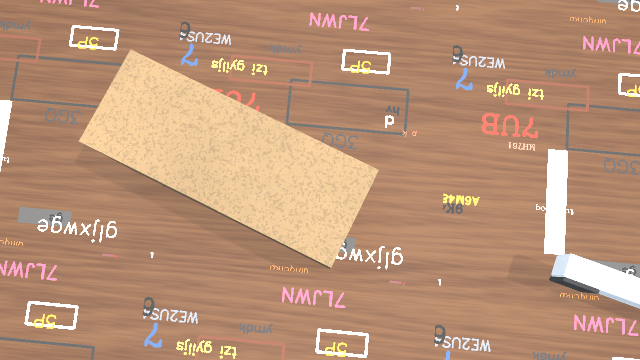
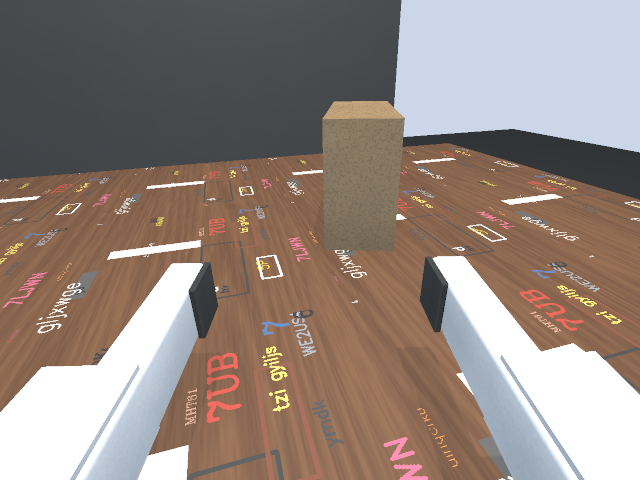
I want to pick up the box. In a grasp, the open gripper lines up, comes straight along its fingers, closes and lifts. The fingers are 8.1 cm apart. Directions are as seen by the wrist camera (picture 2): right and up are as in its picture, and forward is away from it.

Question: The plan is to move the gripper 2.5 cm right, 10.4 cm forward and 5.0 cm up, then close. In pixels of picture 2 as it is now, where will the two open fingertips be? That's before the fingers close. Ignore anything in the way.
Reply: (296, 192) and (413, 189)

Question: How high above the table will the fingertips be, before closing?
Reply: 4.5 cm

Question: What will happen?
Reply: It slips out as the fingers close.

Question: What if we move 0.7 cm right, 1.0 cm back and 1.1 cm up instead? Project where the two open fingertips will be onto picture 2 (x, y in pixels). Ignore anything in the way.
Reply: (226, 257) and (449, 251)

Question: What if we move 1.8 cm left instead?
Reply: (169, 283) and (377, 278)

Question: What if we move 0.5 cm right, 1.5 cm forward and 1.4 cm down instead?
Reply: (236, 311) and (422, 306)

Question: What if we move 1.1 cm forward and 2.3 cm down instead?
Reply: (222, 335) and (414, 330)
